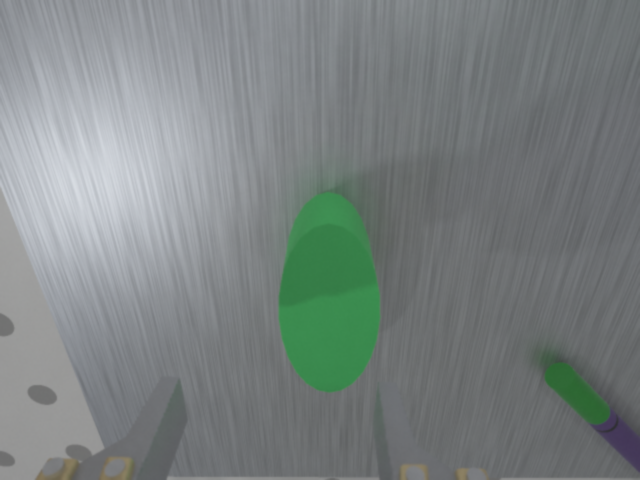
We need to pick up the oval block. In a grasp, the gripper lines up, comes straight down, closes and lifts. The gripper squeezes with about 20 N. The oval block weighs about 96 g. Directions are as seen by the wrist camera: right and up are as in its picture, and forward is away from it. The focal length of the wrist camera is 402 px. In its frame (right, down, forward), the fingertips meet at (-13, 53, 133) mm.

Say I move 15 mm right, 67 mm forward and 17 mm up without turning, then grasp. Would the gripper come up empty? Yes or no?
No

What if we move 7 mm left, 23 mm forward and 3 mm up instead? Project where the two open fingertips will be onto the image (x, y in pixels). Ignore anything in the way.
(186, 367) and (349, 372)
